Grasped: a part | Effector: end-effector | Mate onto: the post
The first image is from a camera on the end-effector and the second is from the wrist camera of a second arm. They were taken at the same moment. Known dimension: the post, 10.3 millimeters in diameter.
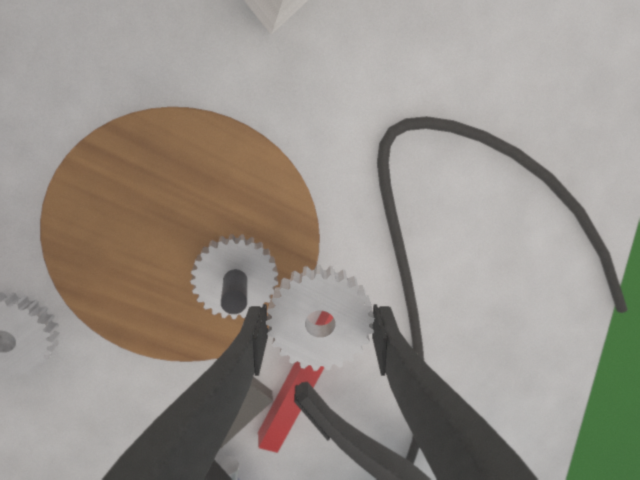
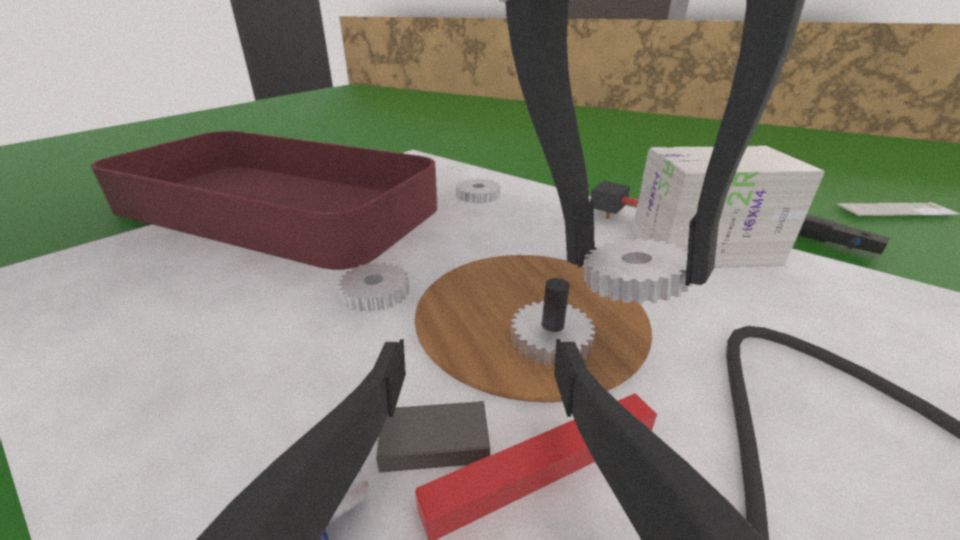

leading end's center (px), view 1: (320, 312)
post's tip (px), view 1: (234, 302)
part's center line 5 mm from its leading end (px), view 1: (320, 319)
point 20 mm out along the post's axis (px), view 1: (232, 328)
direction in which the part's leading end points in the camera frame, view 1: [0.00, -0.30, 0.95]
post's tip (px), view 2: (557, 284)
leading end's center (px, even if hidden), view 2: (636, 278)
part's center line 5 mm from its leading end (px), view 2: (636, 266)
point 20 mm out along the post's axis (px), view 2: (562, 242)
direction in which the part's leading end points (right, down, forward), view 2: [0.14, 0.90, 0.42]
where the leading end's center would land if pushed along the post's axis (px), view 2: (629, 310)
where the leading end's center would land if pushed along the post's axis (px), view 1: (313, 295)

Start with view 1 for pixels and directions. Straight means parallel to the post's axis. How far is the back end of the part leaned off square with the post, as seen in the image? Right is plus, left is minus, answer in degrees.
-10°

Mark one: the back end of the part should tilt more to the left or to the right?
right

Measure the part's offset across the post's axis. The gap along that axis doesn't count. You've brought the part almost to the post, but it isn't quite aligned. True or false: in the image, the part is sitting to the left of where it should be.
False

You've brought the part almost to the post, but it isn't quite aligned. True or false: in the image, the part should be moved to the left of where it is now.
True

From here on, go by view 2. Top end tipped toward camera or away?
away

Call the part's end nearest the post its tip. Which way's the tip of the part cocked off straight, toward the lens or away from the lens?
Toward

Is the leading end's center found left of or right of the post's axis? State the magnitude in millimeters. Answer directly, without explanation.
right, 29.5 mm
